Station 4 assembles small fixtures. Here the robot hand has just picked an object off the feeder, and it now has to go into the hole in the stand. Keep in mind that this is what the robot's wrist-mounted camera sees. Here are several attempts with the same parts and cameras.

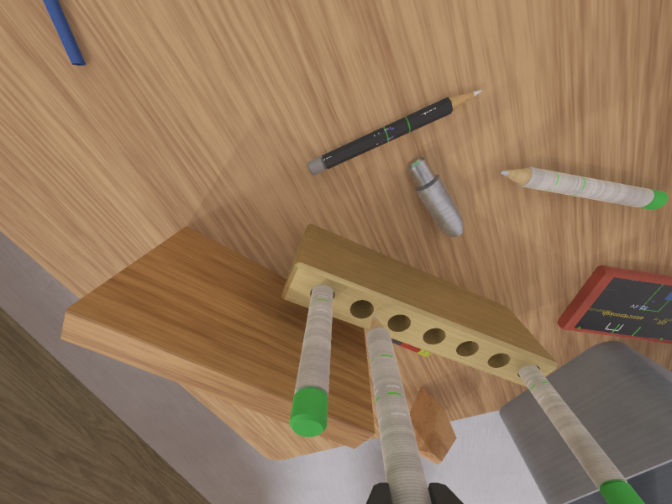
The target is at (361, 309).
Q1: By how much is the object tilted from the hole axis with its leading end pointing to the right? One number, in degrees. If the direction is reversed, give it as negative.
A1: -1.0
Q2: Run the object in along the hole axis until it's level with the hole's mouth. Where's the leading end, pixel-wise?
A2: (373, 312)

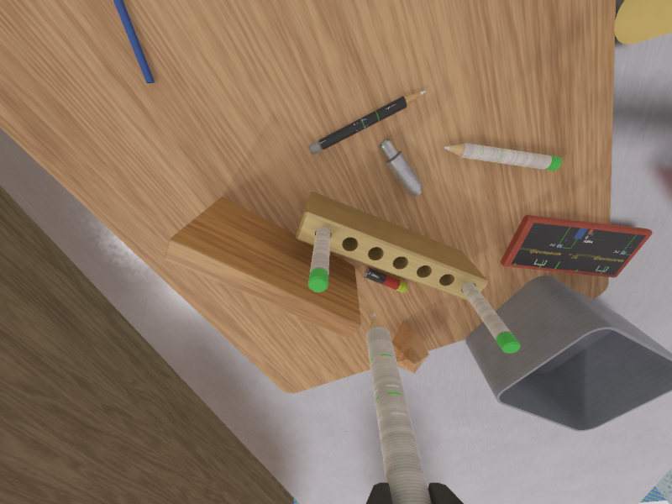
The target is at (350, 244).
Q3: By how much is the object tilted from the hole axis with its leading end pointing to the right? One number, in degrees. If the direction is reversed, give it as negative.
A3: -0.3
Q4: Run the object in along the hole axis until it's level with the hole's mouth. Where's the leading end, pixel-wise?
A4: (361, 243)

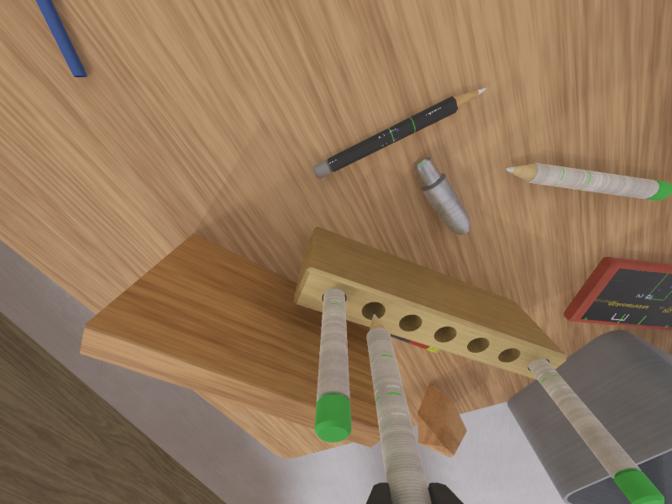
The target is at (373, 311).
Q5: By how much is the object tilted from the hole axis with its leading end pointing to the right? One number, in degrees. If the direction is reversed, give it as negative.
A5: 0.0
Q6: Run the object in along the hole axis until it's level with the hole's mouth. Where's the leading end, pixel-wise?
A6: (373, 311)
